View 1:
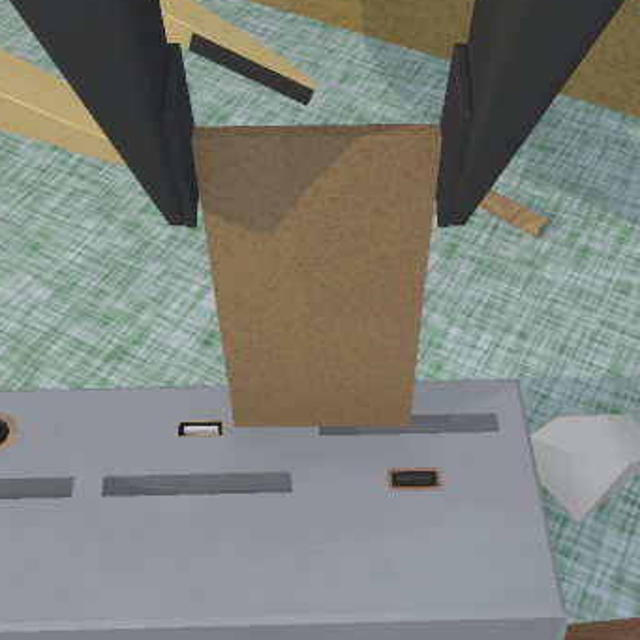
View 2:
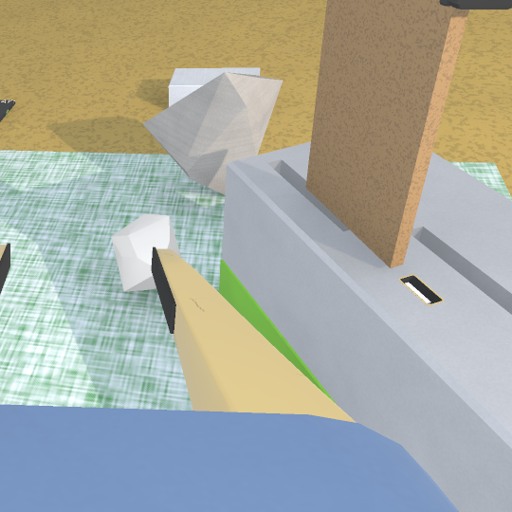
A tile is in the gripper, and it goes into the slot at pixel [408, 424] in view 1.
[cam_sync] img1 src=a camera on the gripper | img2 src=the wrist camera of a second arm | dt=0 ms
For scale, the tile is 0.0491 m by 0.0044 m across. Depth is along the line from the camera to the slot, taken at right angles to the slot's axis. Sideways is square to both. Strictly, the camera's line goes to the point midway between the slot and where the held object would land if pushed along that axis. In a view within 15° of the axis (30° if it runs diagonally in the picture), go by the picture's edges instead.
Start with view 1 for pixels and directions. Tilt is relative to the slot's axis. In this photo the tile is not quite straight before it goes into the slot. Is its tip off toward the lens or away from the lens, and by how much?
Toward the lens, 2°
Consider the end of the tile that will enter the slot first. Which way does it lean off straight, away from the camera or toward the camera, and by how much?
Toward the camera, 2°
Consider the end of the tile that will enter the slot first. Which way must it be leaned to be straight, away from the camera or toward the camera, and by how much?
Away from the camera, 2°
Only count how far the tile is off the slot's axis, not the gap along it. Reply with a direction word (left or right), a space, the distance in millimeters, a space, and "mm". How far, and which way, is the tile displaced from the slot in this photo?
left 25 mm
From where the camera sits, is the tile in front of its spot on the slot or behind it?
in front
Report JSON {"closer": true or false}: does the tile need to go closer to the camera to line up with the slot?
{"closer": false}
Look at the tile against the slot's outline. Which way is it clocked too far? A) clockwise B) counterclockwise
A
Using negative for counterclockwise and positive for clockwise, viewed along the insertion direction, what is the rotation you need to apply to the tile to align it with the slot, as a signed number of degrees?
-2°
